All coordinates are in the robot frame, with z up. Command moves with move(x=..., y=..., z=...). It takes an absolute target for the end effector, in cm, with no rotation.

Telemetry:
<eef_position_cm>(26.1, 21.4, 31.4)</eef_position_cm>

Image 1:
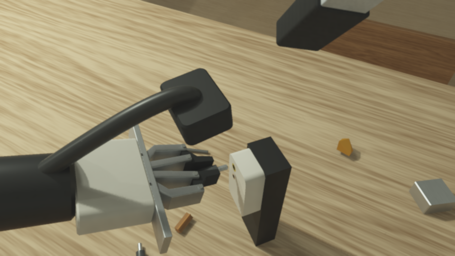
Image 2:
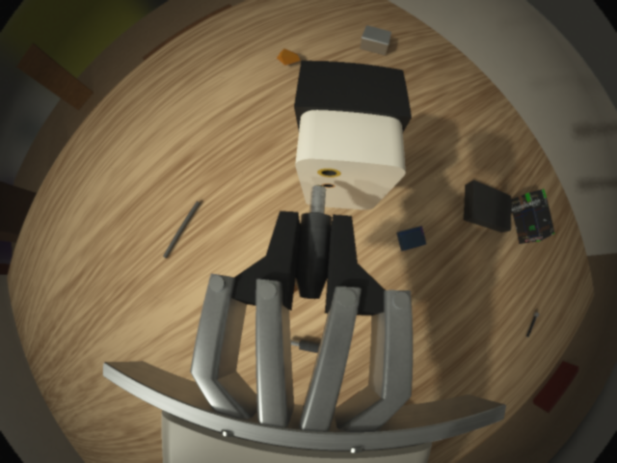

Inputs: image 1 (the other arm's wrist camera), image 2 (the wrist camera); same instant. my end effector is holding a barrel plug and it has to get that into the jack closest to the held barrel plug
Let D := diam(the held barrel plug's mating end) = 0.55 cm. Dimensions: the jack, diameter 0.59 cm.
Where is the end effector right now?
(26.1, 21.4, 31.4)
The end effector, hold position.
move(x=26.1, y=21.4, z=31.4)
